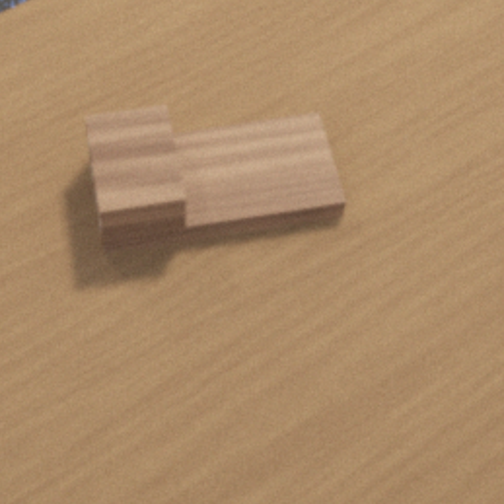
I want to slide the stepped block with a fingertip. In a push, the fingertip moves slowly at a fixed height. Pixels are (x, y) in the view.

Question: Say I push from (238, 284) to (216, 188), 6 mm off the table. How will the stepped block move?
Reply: It slides, and turns counterclockwise by about 25° (seen from above).
